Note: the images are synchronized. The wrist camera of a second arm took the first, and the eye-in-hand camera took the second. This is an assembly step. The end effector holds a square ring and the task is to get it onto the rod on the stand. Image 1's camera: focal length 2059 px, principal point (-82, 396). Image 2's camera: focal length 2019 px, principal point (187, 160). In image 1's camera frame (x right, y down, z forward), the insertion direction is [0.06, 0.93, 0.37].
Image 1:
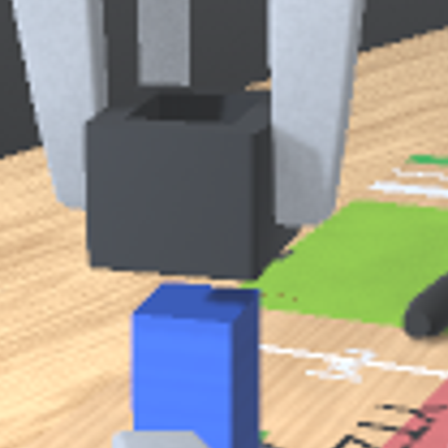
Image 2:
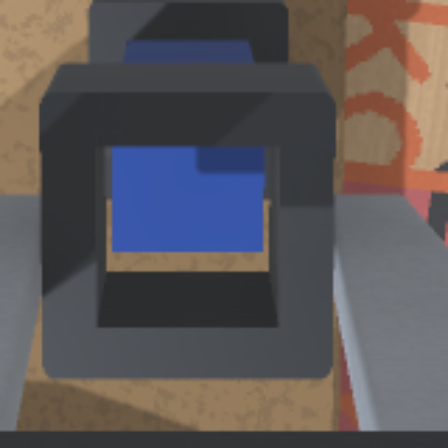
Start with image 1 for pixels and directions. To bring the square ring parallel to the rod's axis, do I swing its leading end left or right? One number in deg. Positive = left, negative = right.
0.0
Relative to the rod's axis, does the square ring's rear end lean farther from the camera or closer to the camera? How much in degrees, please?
0.0°
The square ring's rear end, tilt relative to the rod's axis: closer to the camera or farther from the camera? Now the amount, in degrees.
0.0°
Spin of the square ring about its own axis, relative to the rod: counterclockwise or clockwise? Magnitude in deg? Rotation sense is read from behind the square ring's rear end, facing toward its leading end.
counterclockwise, 0.2°
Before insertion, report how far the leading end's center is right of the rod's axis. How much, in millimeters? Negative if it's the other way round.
0.0
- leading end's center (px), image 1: (196, 249)
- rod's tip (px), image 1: (196, 301)
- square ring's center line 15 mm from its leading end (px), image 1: (195, 133)
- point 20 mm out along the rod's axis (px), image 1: (195, 149)
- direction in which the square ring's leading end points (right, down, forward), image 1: [0.06, 0.93, 0.37]
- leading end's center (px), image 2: (187, 192)
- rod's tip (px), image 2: (187, 177)
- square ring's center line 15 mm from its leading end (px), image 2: (187, 228)
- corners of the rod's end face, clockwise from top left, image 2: (111, 101), (264, 102), (263, 251), (112, 251)
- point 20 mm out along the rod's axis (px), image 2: (188, 223)
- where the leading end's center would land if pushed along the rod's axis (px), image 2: (187, 177)
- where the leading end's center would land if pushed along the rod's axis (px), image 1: (196, 301)
